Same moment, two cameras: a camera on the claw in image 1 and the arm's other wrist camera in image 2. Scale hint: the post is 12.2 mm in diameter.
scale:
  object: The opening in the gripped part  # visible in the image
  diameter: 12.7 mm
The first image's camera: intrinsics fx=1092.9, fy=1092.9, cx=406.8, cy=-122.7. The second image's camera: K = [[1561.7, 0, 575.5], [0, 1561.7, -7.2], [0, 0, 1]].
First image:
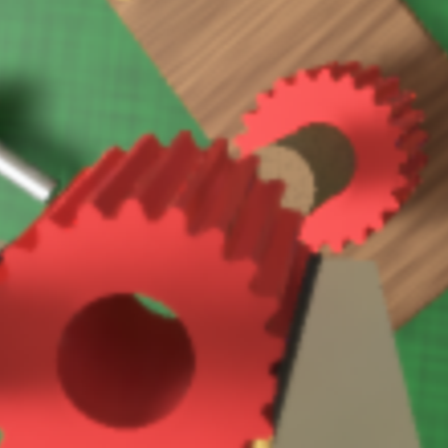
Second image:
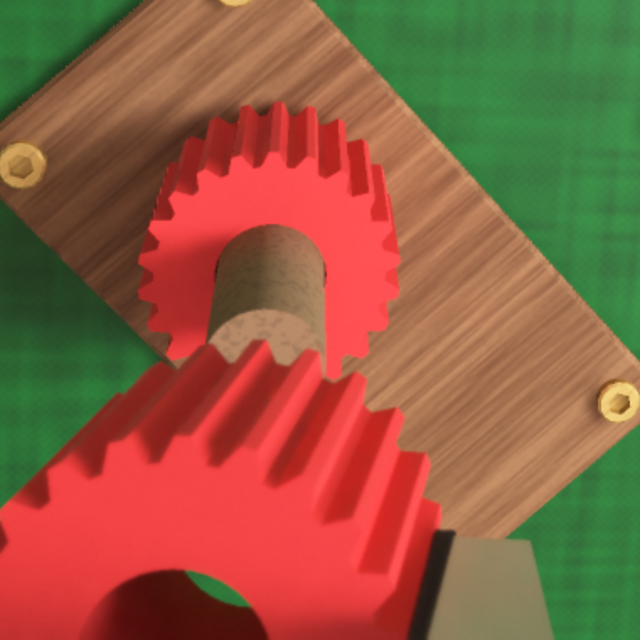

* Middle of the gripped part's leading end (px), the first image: (180, 261)
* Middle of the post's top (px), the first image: (273, 188)
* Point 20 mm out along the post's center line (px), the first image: (225, 217)
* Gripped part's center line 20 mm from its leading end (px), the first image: (133, 346)
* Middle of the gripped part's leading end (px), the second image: (251, 527)
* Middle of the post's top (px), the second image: (264, 367)
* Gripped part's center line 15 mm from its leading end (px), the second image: (204, 611)
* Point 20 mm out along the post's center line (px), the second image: (257, 462)
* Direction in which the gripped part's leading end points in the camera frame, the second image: [0.01, -0.05, 1.00]
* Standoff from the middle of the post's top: 34.4 mm
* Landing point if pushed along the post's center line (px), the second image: (264, 349)
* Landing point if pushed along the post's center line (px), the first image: (272, 202)
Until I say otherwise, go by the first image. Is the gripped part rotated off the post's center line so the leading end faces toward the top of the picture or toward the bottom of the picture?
Up
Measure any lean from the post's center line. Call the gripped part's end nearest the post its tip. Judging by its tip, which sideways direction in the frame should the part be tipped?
Right
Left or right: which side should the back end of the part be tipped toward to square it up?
Left
